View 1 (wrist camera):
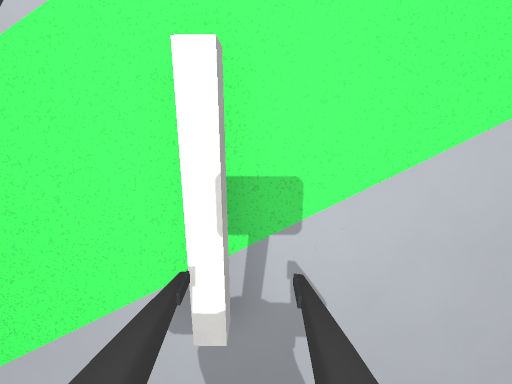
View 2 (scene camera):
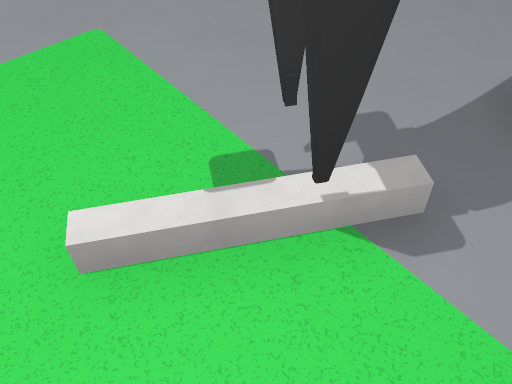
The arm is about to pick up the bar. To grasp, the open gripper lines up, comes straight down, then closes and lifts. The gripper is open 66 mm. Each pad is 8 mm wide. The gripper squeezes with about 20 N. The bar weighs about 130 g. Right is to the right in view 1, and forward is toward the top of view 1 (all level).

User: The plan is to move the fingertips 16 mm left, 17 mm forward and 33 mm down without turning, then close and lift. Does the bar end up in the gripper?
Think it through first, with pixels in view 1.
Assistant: Open fingertips: (178, 230) and (267, 232)
Their height above the table: 10 mm
Way in: clear.
The fingers overlap it by 17 mm from their tips.
Width at the pads: 25 mm
Once gripped, the pads press on it about 5° from head-on.
Weight: about 130 g
Center of mass: (206, 208), 19 mm horizontally from the middle of where it's gripped
The pads can hold that.
Answer: Yes.
